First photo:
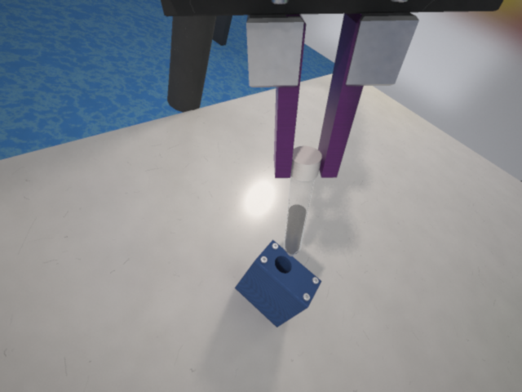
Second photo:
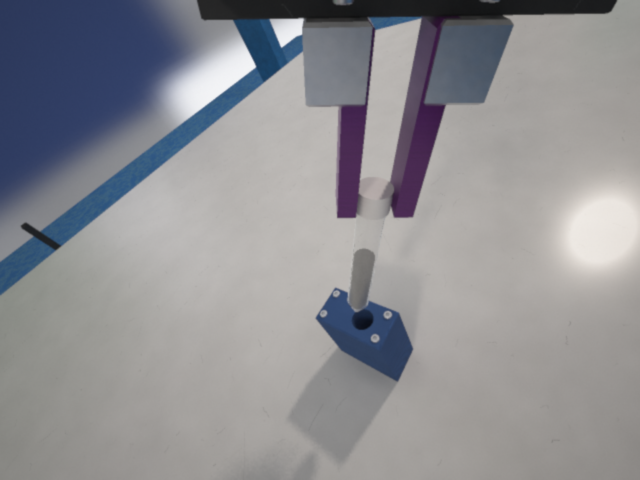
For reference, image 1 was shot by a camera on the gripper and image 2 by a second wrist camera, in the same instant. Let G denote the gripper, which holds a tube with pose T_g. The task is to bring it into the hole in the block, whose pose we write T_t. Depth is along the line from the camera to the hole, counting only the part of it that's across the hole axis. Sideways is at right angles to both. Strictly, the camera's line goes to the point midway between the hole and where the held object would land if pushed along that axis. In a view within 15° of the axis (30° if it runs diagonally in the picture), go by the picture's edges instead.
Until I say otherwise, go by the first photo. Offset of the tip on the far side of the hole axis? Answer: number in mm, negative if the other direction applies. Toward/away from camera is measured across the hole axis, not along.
1

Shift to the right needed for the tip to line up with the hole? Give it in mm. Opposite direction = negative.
1

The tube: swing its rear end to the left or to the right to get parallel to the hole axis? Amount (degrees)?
right, 16°

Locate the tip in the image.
(290, 254)

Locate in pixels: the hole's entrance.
(283, 264)

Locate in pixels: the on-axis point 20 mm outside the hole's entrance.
(293, 253)

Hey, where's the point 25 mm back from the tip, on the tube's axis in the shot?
(293, 237)

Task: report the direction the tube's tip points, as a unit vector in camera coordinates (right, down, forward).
[0.01, 0.68, 0.73]

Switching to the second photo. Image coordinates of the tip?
(356, 309)

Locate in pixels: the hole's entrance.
(362, 319)

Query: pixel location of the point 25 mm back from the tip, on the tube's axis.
(359, 289)

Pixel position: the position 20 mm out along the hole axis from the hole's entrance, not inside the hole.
(354, 305)

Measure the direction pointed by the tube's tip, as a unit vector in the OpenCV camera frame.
[0.01, 0.68, 0.73]

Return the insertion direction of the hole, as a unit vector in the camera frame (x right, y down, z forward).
[0.37, 0.65, 0.67]

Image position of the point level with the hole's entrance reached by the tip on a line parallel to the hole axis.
(362, 320)

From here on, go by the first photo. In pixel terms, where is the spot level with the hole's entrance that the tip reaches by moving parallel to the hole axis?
(283, 263)
